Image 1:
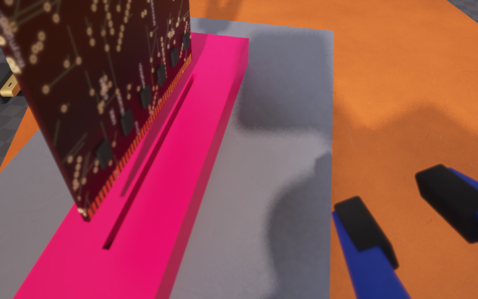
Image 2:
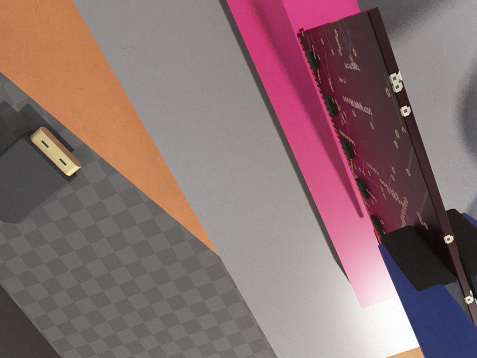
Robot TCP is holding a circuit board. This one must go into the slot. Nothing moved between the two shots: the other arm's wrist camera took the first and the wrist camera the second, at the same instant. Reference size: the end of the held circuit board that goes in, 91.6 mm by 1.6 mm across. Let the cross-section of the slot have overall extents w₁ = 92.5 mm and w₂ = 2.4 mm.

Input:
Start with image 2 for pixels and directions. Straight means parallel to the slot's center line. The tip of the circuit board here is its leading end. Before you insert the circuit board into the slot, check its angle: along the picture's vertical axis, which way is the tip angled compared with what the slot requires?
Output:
Down
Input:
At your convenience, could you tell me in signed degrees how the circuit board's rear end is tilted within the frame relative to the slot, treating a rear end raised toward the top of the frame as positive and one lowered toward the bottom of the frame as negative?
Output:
+4°
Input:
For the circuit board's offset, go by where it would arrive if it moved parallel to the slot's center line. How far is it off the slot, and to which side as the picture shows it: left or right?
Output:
1 mm to the left
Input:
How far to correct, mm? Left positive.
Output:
-1 mm
